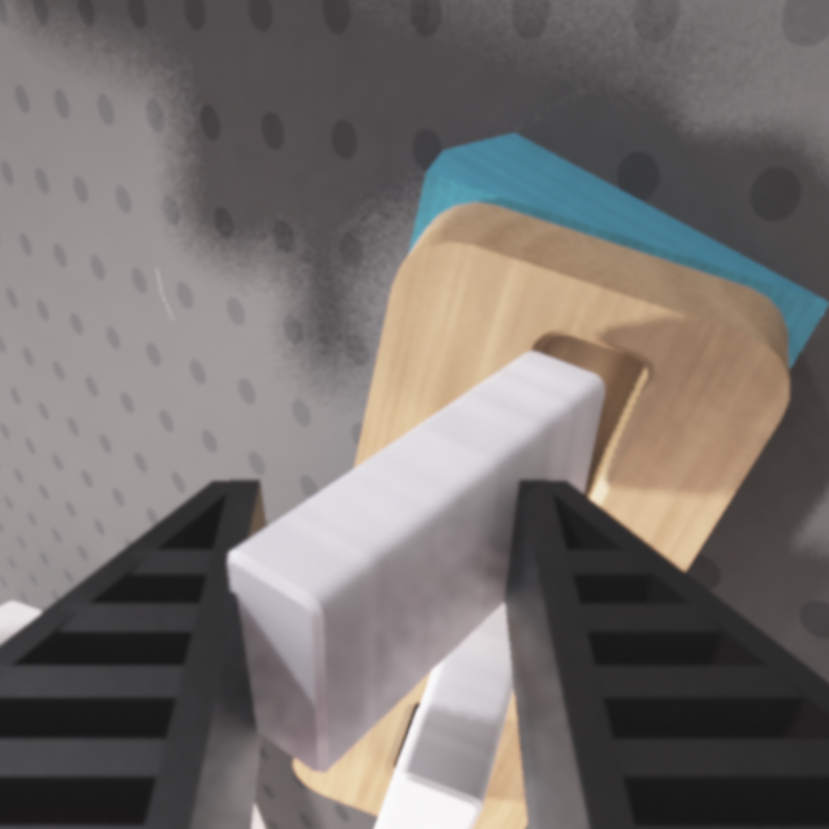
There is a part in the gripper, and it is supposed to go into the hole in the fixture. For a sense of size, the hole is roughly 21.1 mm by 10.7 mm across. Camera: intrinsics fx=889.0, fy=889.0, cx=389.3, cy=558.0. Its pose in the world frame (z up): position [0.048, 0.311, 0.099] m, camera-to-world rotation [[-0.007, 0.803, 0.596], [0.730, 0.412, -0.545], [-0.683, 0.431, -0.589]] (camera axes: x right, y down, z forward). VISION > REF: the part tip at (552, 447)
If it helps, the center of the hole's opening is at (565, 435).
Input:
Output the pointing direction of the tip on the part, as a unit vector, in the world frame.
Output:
[-0.05, -0.07, -1.00]
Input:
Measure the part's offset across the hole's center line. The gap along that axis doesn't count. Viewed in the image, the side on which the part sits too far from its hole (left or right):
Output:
Left
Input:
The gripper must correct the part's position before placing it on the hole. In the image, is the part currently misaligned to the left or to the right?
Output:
To the left
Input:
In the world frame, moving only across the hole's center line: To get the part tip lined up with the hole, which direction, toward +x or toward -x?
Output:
+x
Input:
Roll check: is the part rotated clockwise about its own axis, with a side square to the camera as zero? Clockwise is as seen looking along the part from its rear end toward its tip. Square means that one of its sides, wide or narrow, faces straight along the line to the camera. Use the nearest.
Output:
no
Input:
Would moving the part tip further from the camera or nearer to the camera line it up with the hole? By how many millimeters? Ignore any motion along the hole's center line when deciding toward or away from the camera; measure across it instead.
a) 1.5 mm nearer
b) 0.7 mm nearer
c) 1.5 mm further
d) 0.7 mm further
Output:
c
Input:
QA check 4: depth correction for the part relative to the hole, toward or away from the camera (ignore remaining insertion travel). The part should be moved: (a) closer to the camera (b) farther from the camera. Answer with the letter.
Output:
b
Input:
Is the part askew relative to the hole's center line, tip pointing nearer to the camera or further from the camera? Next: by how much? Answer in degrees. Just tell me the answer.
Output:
0°
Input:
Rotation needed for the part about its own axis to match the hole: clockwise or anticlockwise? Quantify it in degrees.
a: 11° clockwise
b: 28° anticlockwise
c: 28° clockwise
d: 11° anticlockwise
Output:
a
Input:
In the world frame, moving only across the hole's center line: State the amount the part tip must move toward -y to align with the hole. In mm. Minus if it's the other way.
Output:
-0.6
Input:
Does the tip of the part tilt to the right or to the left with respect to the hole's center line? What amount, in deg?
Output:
22° right
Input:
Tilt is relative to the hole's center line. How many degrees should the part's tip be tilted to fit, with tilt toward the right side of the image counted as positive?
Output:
-22°
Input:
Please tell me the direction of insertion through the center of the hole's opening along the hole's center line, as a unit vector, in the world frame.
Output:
[-0.11, -0.43, -0.89]
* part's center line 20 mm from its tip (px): (434, 543)
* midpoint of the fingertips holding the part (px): (389, 540)
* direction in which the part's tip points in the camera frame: [0.63, -0.50, 0.60]
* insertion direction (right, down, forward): [0.30, -0.65, 0.70]
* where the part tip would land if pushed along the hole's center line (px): (560, 422)
